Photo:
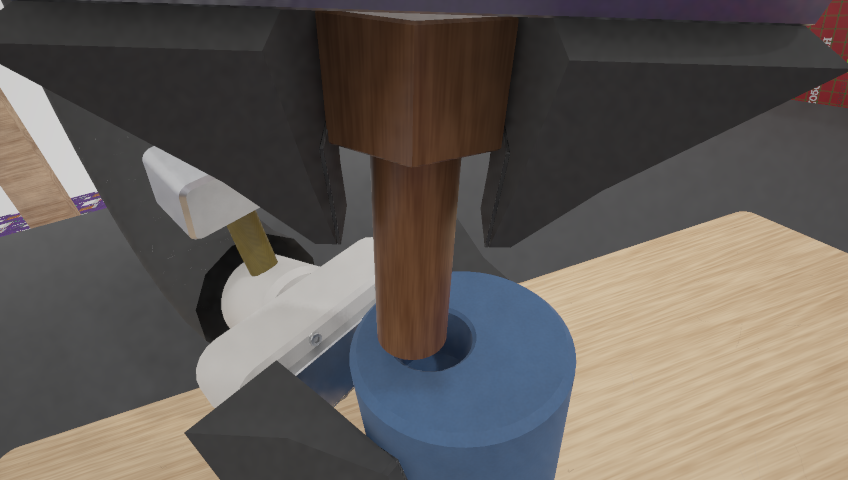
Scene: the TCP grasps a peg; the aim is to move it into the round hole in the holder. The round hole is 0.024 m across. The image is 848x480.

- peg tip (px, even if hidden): (411, 337)
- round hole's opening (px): (431, 336)
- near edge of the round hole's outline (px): (435, 368)
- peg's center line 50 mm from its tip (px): (415, 175)
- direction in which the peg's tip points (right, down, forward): [-0.03, 0.82, 0.57]
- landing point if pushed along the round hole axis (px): (413, 352)
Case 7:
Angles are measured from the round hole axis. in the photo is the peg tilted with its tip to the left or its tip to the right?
left
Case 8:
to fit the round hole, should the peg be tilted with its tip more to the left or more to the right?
right
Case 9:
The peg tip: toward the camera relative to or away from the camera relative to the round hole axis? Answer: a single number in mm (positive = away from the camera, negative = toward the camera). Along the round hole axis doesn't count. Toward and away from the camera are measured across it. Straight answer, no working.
-5.4
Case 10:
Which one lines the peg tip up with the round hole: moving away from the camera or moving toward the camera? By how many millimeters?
away, 5.4 mm
